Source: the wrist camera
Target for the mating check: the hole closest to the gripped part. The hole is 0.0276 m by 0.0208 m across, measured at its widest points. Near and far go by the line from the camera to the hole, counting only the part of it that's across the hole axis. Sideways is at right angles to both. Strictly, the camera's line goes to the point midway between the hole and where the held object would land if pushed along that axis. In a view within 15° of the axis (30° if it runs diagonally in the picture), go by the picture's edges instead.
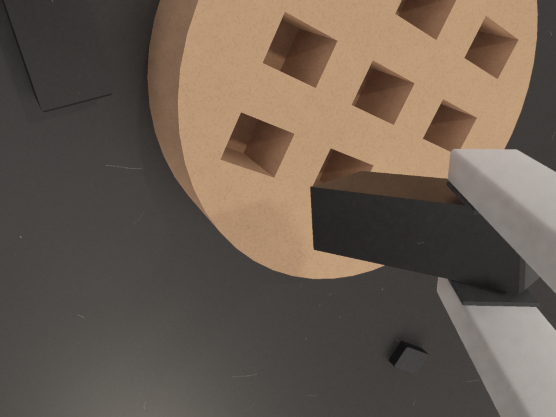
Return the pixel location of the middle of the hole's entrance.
(258, 146)

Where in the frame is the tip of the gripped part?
(336, 208)

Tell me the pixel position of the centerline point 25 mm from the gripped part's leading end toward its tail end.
(404, 218)

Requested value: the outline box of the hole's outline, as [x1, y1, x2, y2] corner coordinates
[220, 112, 294, 177]

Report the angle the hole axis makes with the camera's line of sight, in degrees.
32

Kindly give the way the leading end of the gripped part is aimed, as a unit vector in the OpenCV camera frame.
[-0.73, -0.12, 0.67]

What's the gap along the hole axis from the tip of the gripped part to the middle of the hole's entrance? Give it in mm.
64 mm

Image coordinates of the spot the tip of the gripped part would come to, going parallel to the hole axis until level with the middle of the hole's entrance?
(252, 145)

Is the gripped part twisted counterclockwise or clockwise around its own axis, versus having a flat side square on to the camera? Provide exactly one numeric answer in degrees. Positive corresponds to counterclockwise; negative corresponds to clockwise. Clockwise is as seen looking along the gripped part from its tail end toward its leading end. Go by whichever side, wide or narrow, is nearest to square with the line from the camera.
18

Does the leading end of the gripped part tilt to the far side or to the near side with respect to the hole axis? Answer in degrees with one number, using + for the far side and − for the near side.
-8

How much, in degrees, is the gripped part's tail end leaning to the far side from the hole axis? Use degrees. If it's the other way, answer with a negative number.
8

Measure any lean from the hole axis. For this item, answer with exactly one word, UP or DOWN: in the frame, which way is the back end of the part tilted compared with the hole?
UP

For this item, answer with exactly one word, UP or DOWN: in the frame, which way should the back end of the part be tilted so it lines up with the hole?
DOWN

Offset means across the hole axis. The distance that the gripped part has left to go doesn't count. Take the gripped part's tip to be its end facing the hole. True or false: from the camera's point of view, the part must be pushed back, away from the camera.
True

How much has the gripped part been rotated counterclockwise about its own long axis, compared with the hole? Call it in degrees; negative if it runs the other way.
23

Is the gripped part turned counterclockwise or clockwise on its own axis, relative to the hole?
Counterclockwise

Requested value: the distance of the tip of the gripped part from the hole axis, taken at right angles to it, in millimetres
3
